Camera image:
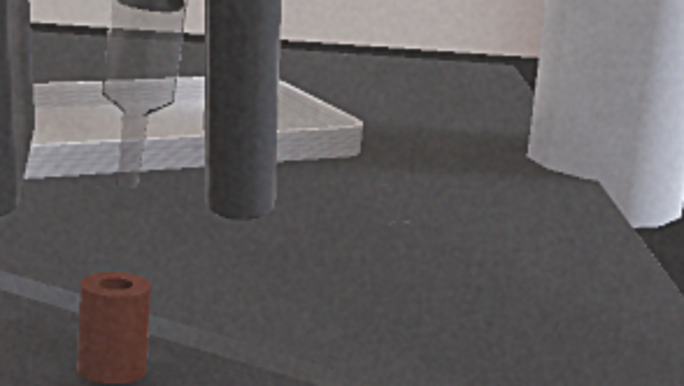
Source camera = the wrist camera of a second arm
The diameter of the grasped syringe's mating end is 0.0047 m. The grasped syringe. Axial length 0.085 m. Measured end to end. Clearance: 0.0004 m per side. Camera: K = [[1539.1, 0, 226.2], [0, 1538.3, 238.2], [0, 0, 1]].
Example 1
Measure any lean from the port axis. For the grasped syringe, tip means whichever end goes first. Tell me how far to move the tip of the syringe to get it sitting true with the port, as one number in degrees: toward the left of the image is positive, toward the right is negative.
-4°
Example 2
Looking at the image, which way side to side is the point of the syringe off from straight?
Left
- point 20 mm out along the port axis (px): (121, 165)
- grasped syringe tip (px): (126, 185)
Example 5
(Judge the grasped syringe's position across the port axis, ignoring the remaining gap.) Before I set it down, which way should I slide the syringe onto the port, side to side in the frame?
Left
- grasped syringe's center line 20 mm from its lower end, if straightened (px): (132, 79)
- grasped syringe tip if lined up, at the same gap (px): (117, 256)
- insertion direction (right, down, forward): [-0.07, 0.95, 0.32]
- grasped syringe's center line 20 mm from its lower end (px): (139, 81)
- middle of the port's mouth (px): (115, 283)
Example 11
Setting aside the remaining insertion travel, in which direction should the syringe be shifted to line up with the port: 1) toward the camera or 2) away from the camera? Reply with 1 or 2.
1
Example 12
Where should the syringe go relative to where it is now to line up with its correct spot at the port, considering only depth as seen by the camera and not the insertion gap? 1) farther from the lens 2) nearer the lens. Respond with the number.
2
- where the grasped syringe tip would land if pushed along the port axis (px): (125, 209)
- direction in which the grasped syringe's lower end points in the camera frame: [-0.14, 0.93, 0.34]
